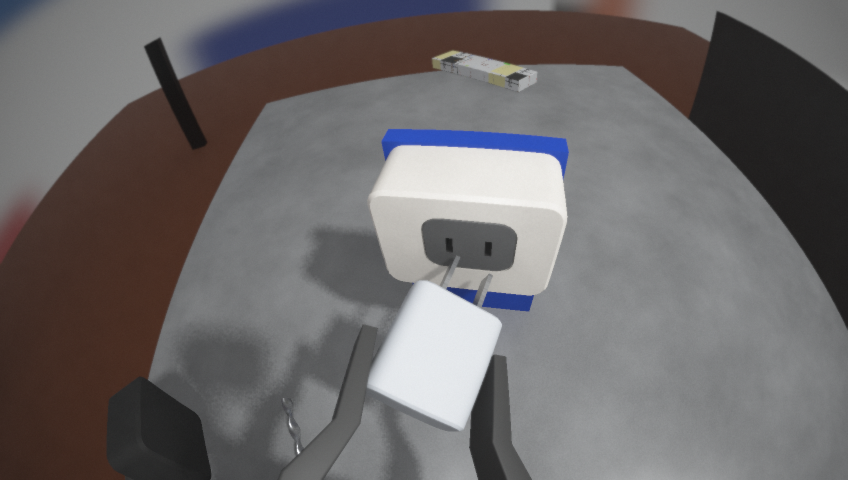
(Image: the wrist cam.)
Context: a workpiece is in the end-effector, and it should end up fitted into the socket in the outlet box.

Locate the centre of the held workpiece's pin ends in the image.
[471, 268]
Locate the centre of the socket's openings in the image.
[468, 247]
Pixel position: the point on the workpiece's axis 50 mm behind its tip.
[411, 406]
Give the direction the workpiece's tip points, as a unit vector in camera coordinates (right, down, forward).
[0.39, -0.72, 0.57]
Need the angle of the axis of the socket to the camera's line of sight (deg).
50°
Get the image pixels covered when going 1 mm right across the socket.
3.1
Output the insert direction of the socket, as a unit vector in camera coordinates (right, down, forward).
[0.21, -0.75, 0.63]
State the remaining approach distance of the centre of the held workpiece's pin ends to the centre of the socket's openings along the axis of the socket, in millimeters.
2 mm
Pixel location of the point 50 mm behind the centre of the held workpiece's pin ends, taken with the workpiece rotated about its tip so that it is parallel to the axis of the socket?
[445, 414]
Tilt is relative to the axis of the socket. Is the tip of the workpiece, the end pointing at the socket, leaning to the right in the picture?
Yes
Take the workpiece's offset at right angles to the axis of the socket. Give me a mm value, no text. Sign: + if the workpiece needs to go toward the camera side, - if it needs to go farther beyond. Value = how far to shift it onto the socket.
9
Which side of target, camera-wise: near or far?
Far.
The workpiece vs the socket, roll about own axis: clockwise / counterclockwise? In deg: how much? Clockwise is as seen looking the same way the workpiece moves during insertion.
Clockwise, 25°
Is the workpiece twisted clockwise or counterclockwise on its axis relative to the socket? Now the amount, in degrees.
Clockwise, 25°
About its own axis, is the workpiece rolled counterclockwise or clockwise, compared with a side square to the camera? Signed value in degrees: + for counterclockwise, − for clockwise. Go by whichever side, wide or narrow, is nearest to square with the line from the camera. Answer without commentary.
-12
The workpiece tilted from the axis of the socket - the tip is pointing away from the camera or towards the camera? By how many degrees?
Towards, 2°
